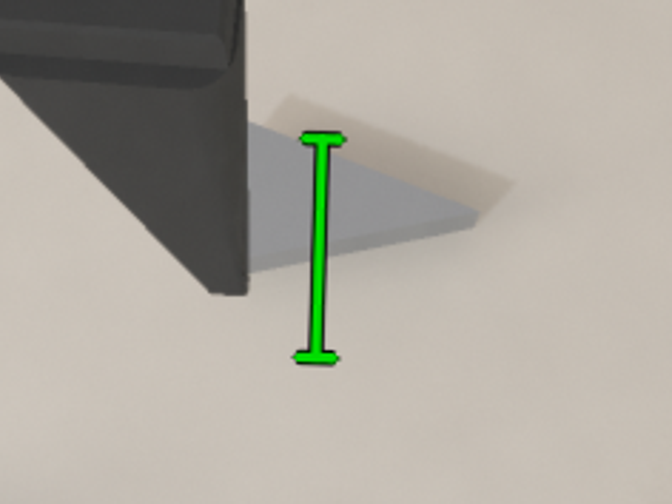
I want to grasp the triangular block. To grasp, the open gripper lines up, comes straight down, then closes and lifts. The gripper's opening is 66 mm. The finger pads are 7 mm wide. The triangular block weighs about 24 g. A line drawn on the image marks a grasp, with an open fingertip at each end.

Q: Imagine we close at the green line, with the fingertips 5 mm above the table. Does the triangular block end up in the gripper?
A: Yes
